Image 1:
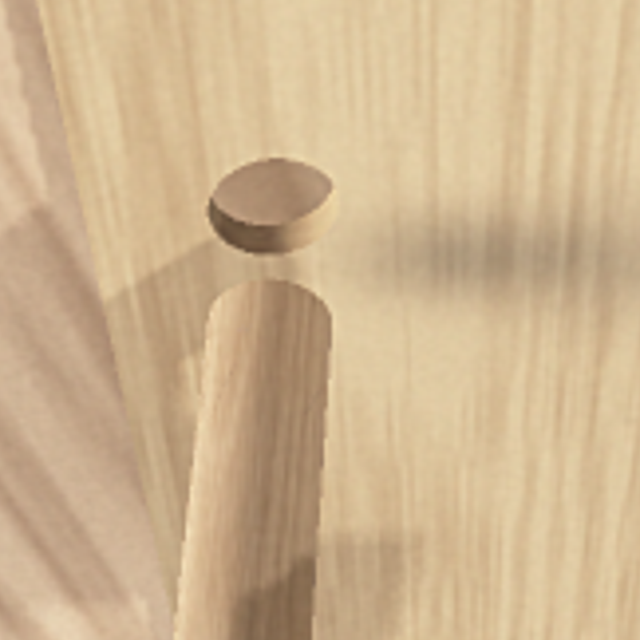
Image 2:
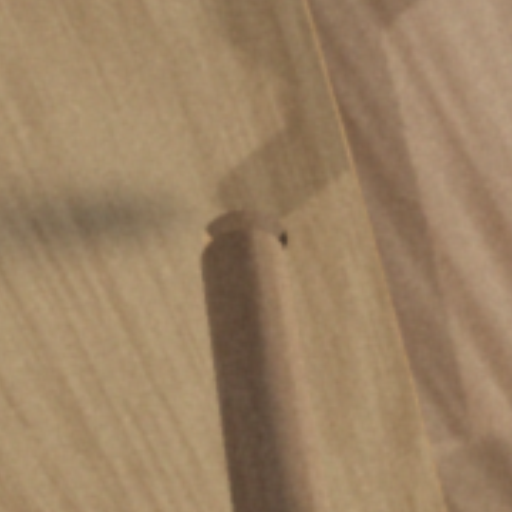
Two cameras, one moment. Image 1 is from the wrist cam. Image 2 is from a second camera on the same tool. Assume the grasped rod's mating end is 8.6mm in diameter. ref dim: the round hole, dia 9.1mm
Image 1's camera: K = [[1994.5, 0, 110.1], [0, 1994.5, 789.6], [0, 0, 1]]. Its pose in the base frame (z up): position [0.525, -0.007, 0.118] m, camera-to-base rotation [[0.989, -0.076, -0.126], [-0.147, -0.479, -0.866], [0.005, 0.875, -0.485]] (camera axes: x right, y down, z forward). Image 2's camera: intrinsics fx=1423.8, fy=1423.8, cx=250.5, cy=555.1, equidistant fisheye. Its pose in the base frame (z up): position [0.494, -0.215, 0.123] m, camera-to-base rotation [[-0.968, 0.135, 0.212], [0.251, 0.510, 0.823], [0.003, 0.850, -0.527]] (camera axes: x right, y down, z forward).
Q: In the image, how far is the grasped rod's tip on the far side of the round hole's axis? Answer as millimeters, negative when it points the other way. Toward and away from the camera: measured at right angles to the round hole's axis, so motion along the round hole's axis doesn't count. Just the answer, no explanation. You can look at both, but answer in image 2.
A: -4.2

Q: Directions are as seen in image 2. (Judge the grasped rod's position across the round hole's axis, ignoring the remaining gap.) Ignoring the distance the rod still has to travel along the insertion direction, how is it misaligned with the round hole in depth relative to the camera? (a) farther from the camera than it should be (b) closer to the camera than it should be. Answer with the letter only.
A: b

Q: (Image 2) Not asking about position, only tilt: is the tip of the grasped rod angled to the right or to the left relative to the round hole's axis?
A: left
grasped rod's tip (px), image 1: (270, 324)
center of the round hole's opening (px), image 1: (273, 208)
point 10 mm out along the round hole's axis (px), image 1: (279, 318)
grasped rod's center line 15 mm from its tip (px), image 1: (255, 493)
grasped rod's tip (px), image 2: (242, 258)
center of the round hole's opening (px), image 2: (244, 239)
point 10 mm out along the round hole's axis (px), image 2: (244, 309)
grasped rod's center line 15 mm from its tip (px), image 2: (259, 372)
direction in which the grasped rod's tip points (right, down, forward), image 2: [-0.11, -0.85, 0.52]
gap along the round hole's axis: 6.8 mm
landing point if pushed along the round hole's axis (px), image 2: (242, 212)
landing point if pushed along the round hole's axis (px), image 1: (266, 251)

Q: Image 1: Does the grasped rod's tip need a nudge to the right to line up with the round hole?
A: yes

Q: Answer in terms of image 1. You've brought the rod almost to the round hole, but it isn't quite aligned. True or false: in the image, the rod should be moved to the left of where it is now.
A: False

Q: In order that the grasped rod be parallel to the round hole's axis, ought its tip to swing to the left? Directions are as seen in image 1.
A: yes
